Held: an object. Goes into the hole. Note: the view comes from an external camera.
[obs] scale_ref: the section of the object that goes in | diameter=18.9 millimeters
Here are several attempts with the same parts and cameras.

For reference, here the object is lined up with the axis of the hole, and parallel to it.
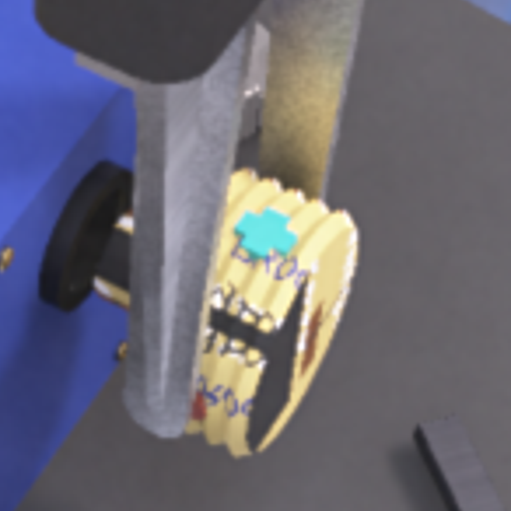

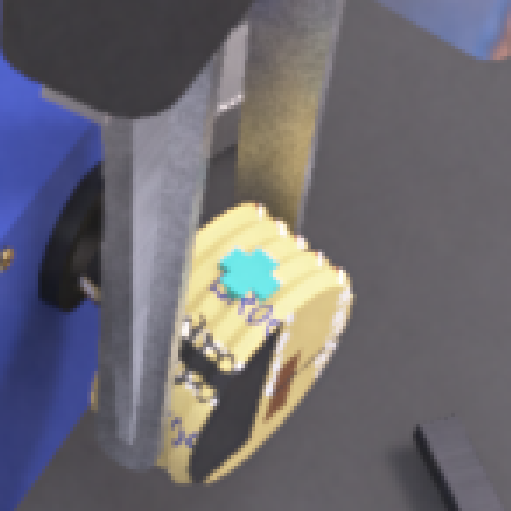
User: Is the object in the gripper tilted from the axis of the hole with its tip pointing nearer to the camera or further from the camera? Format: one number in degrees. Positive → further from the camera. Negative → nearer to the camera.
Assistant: 4
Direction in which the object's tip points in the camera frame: [-0.71, -0.54, 0.45]
